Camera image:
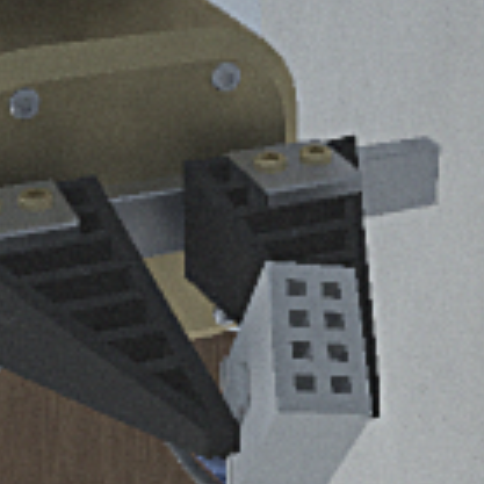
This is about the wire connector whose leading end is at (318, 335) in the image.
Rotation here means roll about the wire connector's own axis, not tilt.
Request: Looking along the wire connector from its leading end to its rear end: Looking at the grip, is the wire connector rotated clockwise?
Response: Yes

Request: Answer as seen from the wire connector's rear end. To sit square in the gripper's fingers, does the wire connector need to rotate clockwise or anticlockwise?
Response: Clockwise

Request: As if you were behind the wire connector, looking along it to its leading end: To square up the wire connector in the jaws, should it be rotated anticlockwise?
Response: No

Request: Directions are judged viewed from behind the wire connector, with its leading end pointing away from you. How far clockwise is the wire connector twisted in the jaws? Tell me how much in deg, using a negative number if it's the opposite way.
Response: -17
